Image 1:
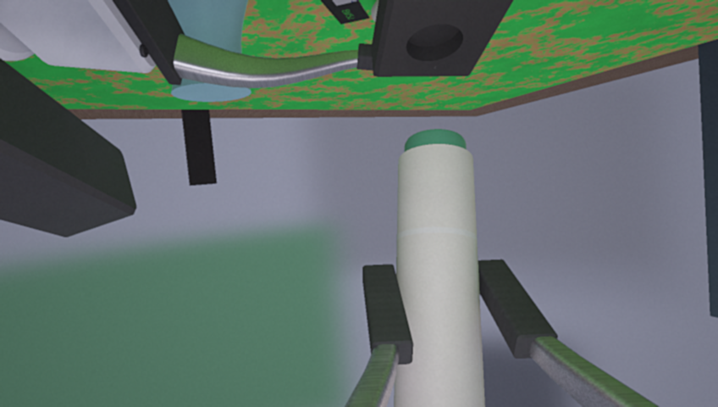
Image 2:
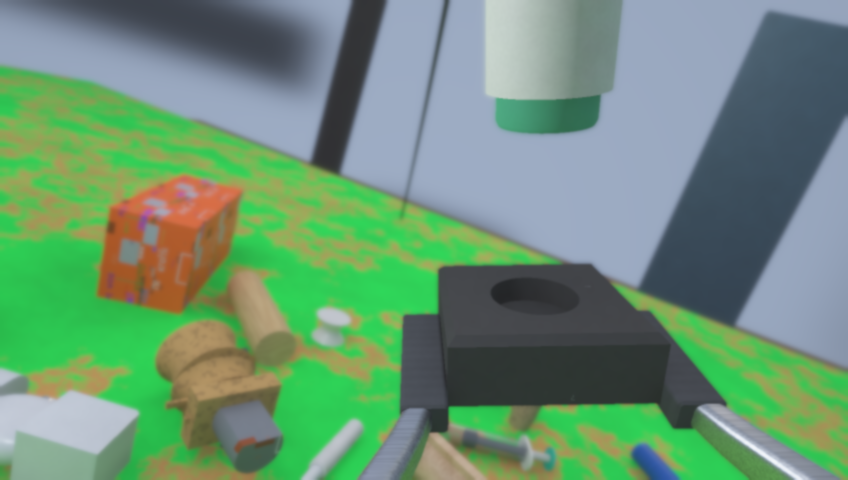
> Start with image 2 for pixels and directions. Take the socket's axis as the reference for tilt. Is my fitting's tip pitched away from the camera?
Yes.
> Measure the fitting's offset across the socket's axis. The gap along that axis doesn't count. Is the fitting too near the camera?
Yes
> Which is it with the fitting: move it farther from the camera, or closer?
Move it farther from the camera, 4.6 mm.
